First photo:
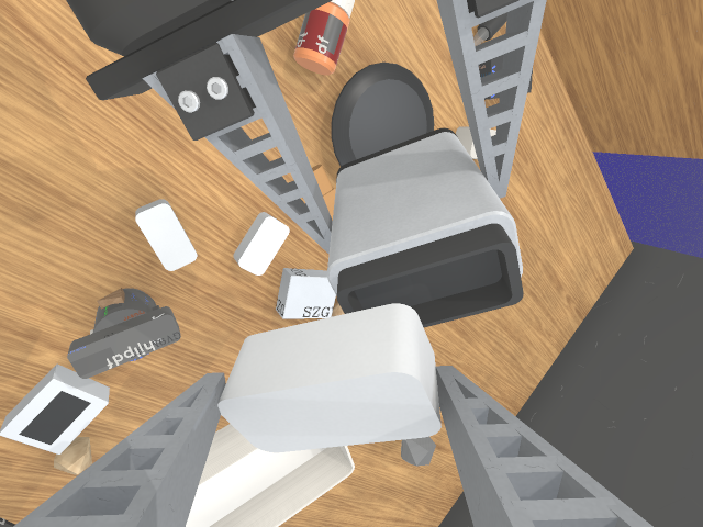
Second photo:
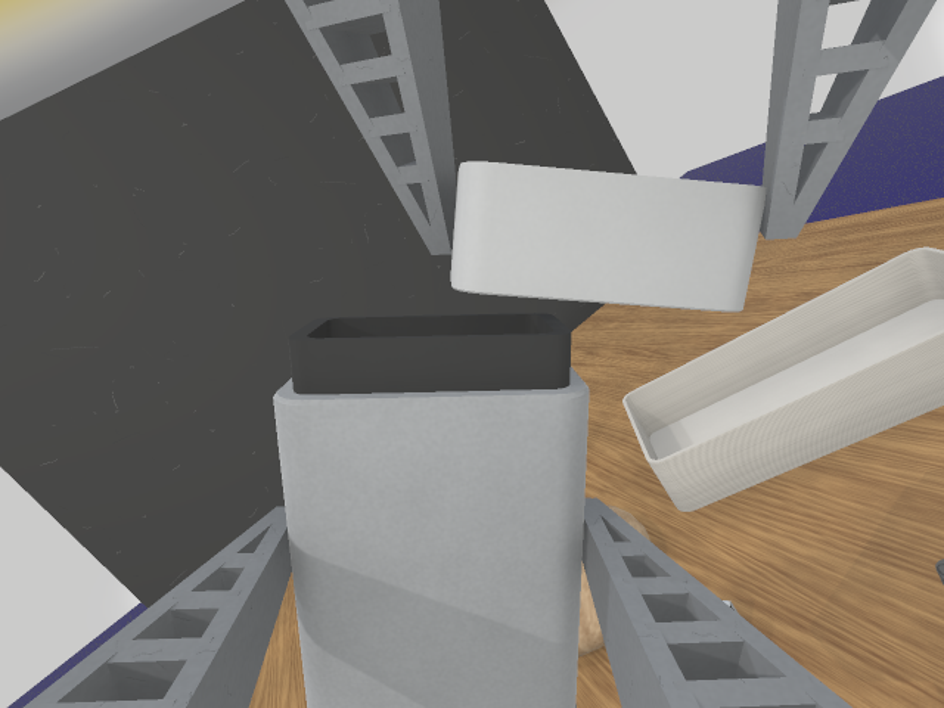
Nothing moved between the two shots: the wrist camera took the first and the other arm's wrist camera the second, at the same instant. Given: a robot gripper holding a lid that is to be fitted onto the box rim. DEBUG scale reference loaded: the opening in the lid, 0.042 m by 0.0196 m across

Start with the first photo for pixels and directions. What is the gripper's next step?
Tilt the lid's tail end 5 deg to the right, pivoting on its leading end. Shift the lid 23.1 mm to the right and 12.1 mm nearer to the camera. Then slide it straight on.
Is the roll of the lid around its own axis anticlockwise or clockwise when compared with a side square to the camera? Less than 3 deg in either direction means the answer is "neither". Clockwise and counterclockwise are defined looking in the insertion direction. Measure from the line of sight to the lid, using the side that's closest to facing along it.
Anticlockwise
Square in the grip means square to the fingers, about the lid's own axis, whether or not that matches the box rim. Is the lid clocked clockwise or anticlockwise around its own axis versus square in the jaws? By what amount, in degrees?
22 deg anticlockwise
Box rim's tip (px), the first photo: (429, 297)
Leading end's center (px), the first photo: (336, 350)
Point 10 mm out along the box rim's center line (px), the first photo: (436, 328)
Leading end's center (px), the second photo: (585, 293)
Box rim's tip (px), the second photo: (432, 325)
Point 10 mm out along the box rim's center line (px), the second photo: (430, 261)
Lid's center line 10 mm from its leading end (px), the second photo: (593, 232)
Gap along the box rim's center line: 3.9 mm
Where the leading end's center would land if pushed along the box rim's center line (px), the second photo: (584, 315)
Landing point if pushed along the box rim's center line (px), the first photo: (337, 338)
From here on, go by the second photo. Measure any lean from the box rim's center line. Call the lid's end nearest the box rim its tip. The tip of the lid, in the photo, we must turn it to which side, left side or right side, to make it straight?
right
